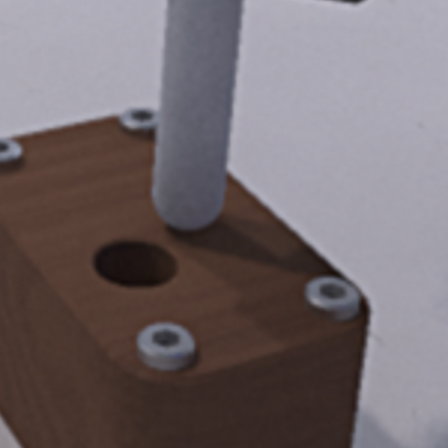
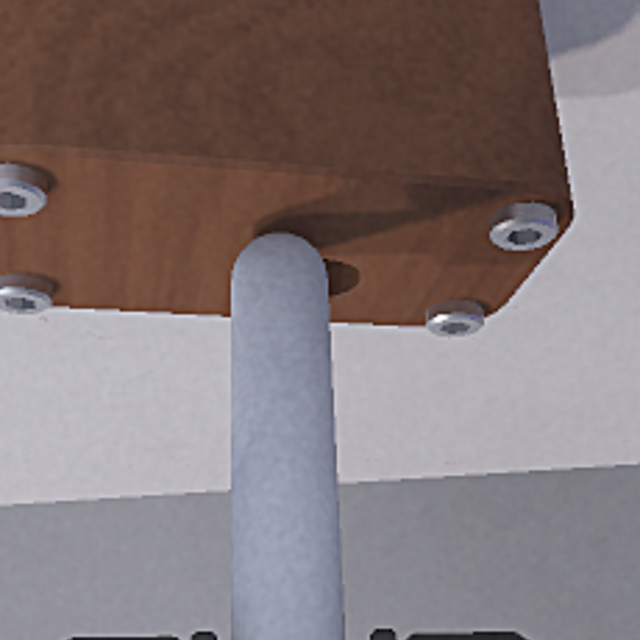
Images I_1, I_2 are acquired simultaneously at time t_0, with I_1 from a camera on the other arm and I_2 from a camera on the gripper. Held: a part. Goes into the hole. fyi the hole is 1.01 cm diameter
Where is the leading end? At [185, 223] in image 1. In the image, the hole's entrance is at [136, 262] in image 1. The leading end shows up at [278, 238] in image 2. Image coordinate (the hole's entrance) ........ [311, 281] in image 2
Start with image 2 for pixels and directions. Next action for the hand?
Move the part 3 mm right and 10 mm away from the camera. Then slide it straight in.
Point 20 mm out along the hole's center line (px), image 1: [144, 114]
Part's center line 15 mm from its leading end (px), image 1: [195, 118]
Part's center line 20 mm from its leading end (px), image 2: [283, 454]
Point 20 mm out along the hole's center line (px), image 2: [314, 484]
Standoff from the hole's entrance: 0 mm
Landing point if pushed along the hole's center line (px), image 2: [278, 236]
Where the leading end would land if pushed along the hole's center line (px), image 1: [185, 224]
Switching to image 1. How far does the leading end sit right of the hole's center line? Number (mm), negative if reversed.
6
